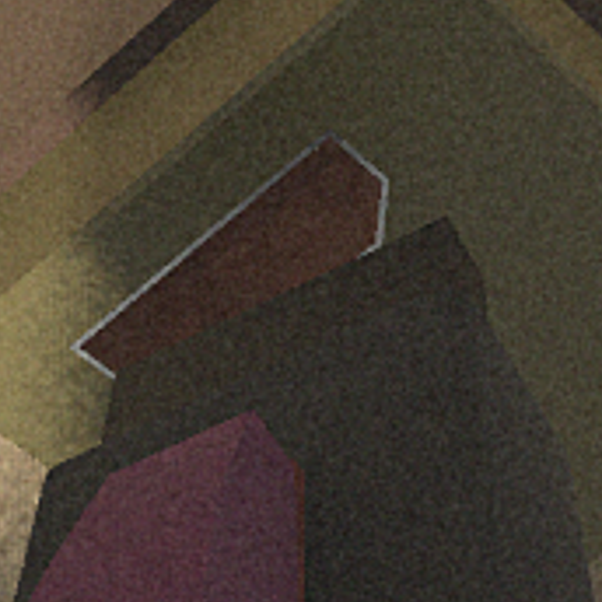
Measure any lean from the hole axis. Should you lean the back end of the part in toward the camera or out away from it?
away
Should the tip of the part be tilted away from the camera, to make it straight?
No
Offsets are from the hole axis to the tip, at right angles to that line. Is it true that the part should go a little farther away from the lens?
Yes
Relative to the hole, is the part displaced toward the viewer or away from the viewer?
Toward the viewer
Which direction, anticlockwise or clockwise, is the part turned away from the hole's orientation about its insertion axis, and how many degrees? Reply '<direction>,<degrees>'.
clockwise,14
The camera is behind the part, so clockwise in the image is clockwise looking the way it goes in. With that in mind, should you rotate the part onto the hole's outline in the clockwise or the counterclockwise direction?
Rotate it in the counterclockwise direction.
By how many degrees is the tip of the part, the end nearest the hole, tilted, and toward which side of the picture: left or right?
5° to the right
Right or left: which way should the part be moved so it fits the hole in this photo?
left
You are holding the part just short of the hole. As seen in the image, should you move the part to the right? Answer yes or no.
No
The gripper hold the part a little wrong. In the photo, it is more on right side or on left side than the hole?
Right side
